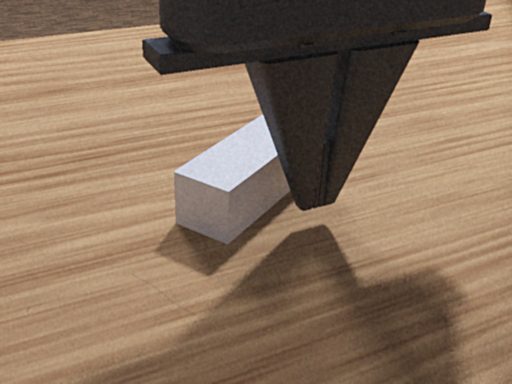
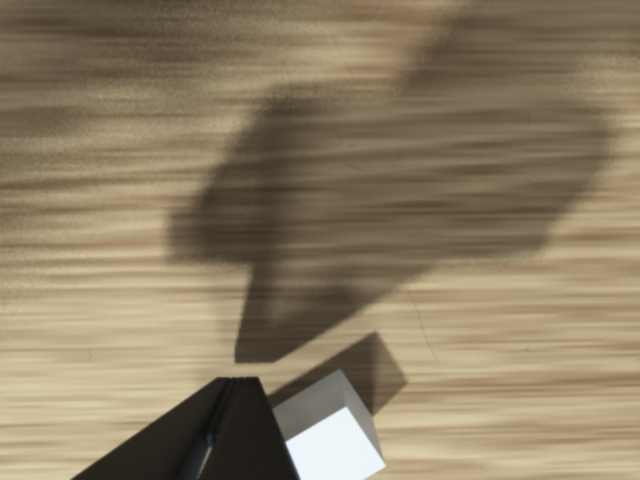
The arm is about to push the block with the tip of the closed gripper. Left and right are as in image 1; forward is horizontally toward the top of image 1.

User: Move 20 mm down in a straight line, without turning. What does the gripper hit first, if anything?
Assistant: The table
